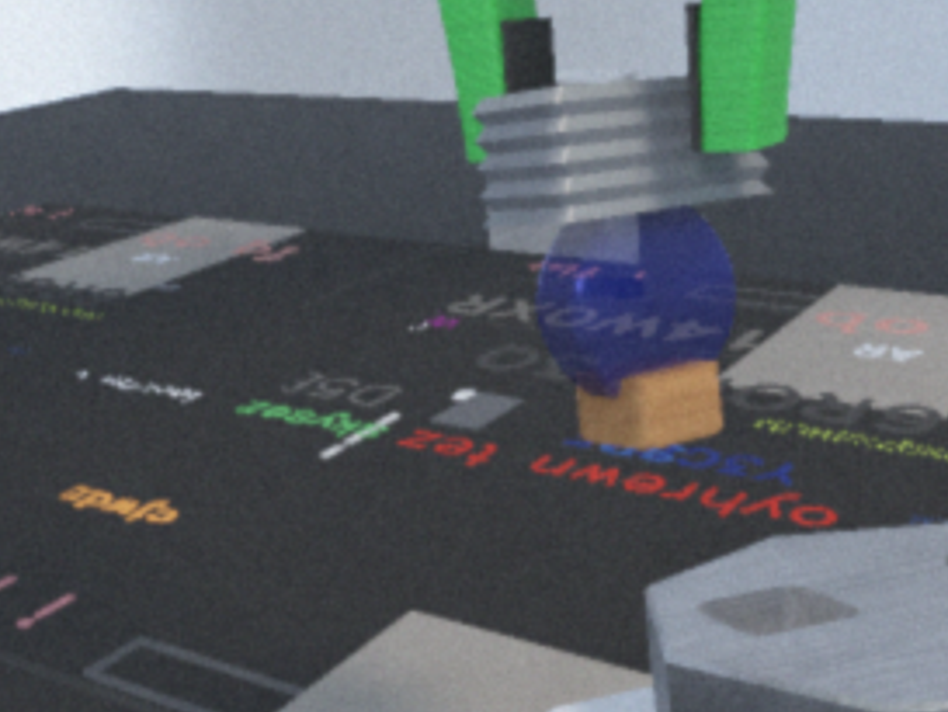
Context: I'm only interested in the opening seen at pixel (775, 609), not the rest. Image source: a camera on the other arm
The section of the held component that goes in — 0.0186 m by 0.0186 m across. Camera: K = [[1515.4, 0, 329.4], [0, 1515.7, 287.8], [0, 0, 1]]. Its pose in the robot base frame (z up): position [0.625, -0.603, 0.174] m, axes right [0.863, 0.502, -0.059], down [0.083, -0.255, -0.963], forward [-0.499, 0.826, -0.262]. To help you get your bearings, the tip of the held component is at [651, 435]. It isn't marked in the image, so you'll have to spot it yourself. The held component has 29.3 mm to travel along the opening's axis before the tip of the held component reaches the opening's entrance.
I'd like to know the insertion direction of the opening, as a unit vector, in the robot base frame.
[0.14, -0.13, -0.98]
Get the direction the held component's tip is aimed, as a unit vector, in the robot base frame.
[0.14, -0.13, -0.98]
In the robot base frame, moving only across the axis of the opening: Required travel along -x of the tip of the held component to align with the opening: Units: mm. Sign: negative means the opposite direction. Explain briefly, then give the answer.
Move right ≈ 17.5 mm, along [0.94, 0.32, 0.09]
Move to the far side ≈ -5.9 mm, along [-0.30, 0.94, -0.17]
x: 17.5 × 0.94 + -5.9 × -0.3 = 18.2 mm
Answer: -18.2
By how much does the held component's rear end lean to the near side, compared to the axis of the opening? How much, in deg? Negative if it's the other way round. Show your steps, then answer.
If it were straight, the held component would be seen about 79° from end-on
It's seen about 79° from end-on
Its rear end leans 79 - 79 = 0°
Answer: 0
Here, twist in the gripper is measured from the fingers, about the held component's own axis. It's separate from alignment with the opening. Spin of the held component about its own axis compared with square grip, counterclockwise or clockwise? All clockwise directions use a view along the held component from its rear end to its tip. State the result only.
Clockwise
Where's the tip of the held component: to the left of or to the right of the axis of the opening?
Left
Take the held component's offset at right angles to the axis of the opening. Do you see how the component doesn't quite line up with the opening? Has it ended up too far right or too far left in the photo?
It's ended up too far left.
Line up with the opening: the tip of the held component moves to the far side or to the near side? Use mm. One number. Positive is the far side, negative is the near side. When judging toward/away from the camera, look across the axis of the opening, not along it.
-5.9
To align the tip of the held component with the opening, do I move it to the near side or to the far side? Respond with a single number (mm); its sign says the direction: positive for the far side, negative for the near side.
-5.9
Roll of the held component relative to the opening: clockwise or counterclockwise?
Counterclockwise
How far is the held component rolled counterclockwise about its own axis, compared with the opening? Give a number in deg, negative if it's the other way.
+15
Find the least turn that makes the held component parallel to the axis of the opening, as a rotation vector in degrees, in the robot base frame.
[0, 0, 0]
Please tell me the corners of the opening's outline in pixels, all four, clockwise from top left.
[686, 605], [795, 582], [870, 613], [754, 638]
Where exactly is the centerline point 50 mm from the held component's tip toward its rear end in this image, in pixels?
[622, 141]
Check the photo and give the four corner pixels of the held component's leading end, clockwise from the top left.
[577, 440], [653, 421], [727, 430], [649, 450]
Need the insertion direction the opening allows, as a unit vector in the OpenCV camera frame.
[0.11, 0.99, 0.08]
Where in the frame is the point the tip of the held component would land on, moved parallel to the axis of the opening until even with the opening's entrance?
[667, 603]
